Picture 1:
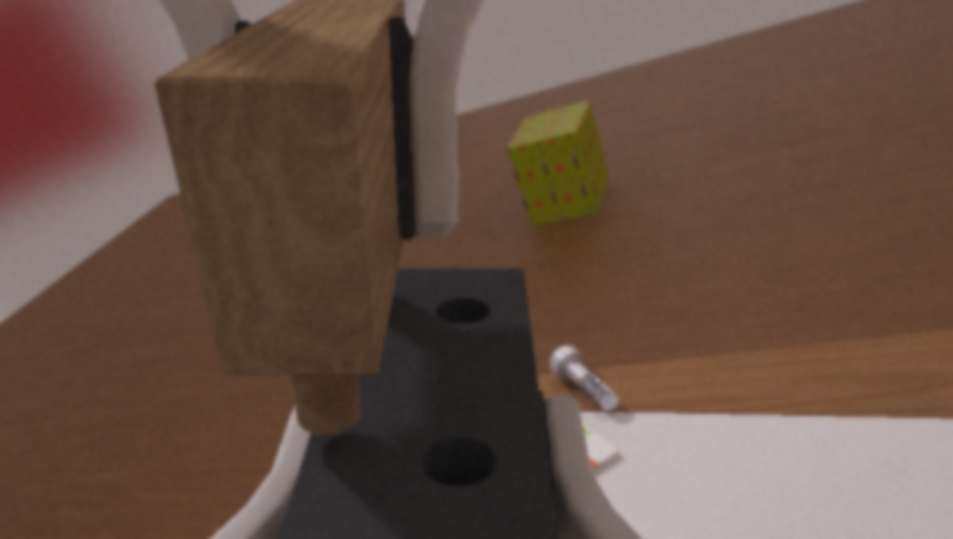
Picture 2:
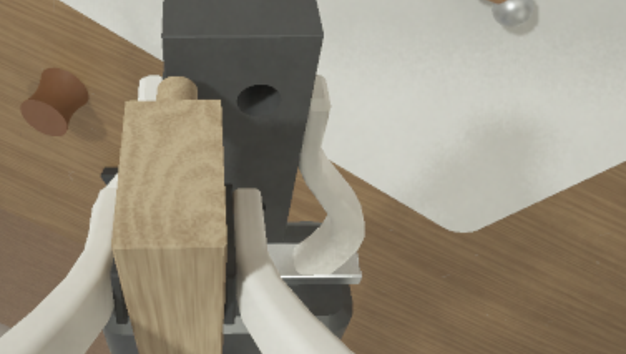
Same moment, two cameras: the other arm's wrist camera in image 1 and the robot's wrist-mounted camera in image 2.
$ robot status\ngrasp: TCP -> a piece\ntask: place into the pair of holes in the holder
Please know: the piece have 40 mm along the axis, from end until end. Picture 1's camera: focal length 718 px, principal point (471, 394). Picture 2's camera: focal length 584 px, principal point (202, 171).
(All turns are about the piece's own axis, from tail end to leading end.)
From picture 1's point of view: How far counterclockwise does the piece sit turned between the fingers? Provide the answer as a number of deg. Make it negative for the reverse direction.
0.0

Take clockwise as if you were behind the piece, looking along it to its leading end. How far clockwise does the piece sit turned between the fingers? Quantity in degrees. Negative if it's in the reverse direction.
0.0

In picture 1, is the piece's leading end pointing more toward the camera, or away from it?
away
